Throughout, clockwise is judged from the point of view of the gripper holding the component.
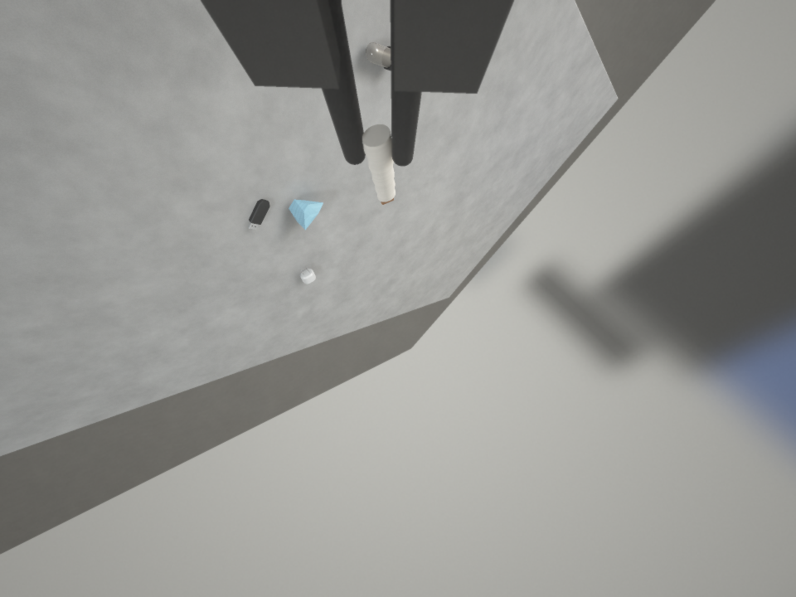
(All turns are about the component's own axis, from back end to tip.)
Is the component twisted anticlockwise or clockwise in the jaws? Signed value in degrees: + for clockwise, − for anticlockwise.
-24.2
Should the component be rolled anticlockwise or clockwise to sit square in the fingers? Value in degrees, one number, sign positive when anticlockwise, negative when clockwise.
-24.2
